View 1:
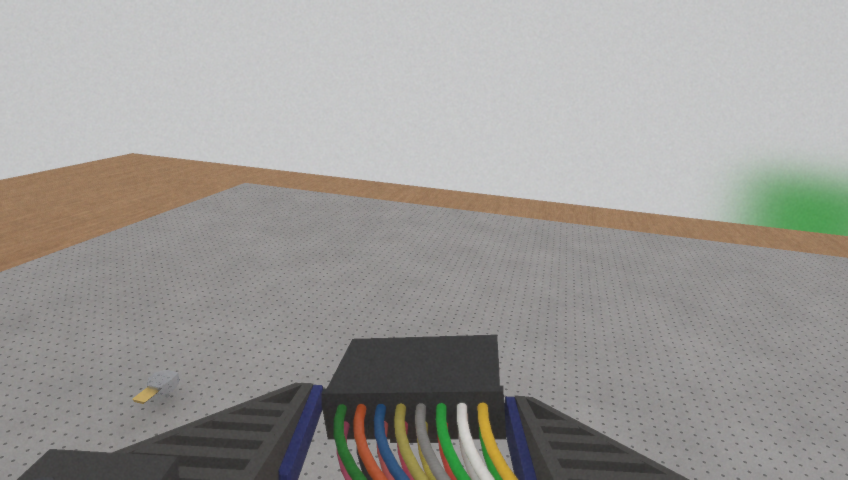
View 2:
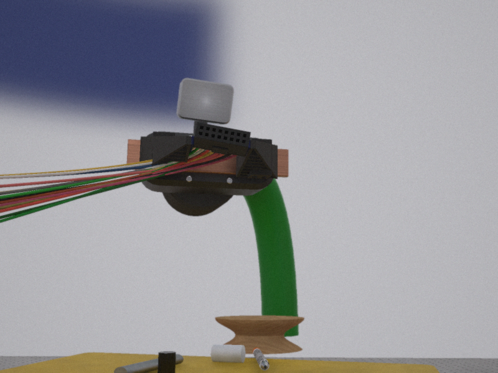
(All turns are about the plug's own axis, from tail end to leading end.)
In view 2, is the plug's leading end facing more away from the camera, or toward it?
Toward
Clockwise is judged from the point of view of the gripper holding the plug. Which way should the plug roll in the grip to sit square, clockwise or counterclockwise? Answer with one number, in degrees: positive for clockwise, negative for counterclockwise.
8.8
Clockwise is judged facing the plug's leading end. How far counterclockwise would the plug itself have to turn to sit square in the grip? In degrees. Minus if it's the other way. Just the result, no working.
8.8
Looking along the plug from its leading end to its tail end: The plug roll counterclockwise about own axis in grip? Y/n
No
